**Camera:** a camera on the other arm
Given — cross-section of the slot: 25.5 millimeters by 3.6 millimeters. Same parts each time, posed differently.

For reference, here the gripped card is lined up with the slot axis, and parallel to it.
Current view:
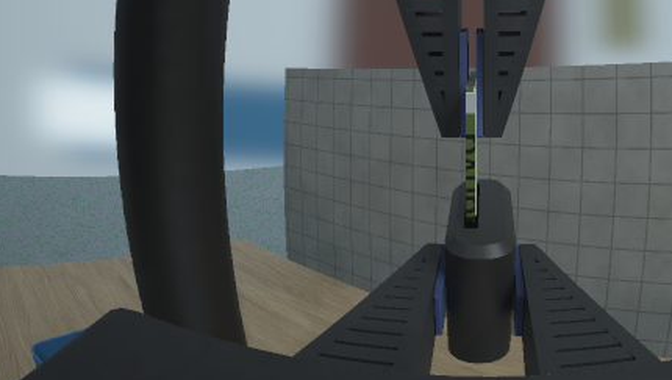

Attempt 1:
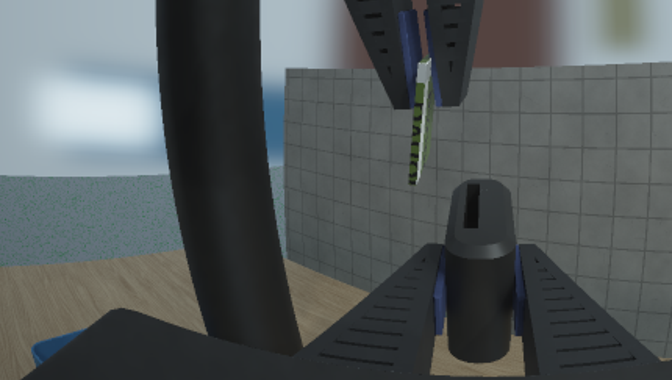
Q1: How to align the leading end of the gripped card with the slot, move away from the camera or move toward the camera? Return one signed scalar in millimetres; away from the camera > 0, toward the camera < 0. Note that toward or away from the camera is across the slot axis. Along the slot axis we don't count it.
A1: -10.6

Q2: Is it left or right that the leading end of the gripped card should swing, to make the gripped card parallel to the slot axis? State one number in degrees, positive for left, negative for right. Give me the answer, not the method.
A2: -6.3

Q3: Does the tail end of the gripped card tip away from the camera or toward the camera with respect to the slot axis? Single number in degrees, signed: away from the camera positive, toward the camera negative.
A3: -0.8

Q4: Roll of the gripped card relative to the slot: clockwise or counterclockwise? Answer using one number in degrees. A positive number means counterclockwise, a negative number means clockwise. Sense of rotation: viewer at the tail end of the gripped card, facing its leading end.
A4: -1.5
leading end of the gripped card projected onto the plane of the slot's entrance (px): [420, 188]

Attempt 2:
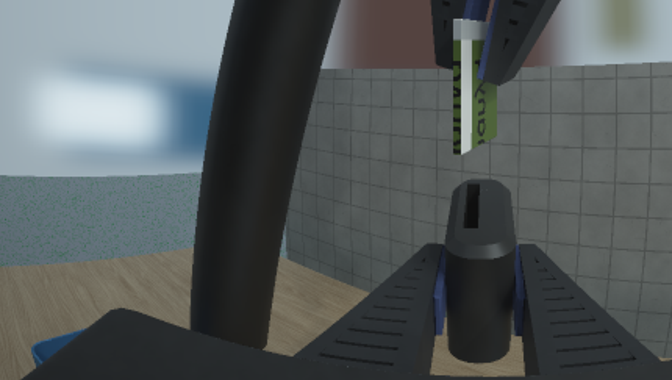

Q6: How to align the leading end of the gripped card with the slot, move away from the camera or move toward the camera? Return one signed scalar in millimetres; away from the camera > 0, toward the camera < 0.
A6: -3.6

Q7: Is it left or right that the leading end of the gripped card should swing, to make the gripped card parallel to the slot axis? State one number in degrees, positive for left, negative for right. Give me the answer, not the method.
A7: -0.4

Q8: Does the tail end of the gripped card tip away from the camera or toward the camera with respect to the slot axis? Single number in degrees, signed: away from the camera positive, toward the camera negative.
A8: 7.4

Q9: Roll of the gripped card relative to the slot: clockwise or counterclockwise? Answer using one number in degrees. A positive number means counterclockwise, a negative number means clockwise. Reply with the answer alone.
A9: -21.8
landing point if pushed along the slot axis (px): [476, 198]

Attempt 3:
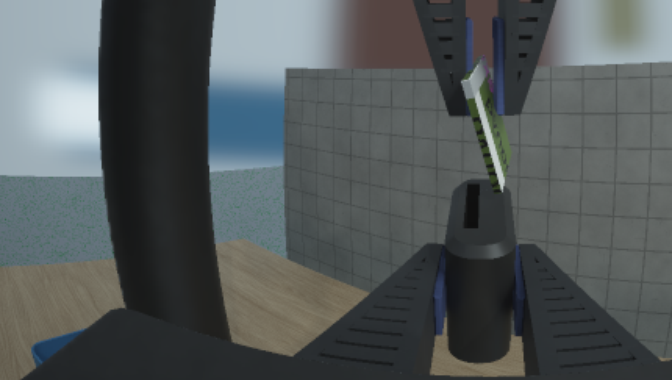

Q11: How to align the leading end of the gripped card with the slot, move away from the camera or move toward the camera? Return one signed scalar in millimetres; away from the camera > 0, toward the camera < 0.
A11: -12.0

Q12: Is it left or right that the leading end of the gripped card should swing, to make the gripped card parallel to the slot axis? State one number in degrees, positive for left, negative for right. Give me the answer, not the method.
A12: 15.0

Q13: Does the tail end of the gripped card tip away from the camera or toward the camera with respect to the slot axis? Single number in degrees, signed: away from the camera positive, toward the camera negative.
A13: -3.2

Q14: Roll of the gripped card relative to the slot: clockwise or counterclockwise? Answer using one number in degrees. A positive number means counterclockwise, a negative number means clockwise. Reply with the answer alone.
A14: -9.6
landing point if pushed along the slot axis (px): [503, 185]

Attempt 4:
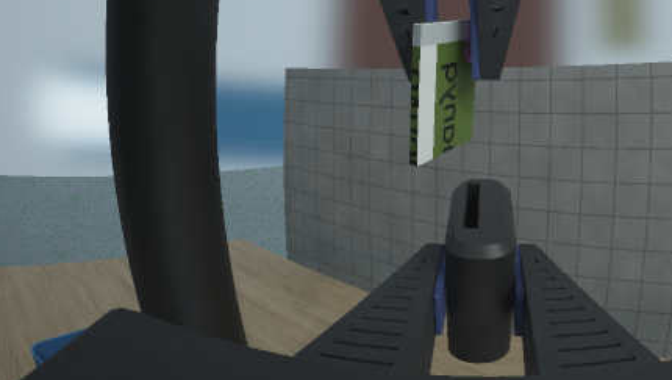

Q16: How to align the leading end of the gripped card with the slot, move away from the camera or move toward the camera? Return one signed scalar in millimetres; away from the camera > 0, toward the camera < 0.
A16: 3.0

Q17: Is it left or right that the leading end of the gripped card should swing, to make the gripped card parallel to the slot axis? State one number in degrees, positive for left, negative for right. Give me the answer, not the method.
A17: -3.2

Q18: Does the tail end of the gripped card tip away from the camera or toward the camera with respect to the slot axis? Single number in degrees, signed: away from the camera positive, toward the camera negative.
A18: -0.3

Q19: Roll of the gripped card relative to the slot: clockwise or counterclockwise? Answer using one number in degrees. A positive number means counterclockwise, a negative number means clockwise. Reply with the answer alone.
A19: -28.9
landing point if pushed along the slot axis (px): [444, 209]

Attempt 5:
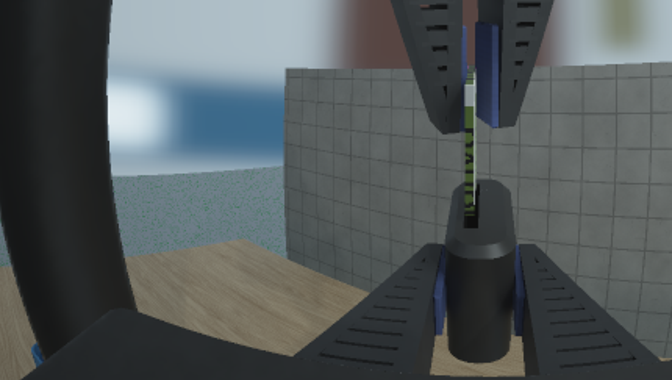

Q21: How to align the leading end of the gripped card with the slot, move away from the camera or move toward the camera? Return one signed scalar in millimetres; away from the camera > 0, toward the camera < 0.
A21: 0.0

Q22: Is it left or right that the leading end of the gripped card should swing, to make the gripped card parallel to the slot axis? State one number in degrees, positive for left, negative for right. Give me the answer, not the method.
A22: -0.1

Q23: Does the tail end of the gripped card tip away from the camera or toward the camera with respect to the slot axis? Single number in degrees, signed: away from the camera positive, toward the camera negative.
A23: -0.4

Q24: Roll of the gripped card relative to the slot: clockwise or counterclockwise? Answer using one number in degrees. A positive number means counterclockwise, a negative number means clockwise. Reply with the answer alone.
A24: 0.0
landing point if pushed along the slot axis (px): [471, 204]

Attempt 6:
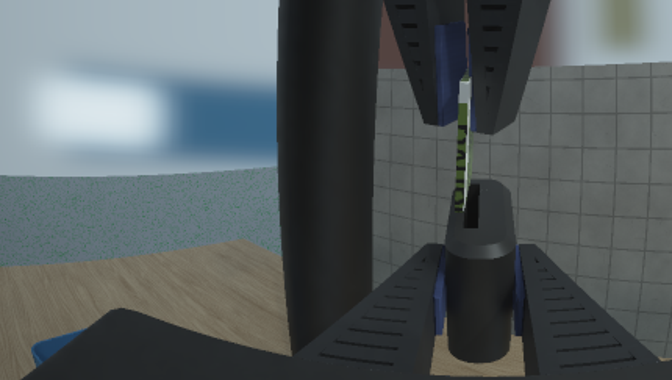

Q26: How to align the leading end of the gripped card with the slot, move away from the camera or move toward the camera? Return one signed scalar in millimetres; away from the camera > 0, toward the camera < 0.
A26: -0.8

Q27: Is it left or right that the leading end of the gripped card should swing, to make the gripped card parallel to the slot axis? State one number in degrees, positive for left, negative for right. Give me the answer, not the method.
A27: -2.6

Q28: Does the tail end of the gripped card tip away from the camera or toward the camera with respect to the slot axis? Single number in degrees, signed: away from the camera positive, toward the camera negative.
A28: 0.9

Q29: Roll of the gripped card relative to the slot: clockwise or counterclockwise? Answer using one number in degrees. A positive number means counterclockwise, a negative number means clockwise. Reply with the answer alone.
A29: -3.0
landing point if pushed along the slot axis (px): [464, 202]
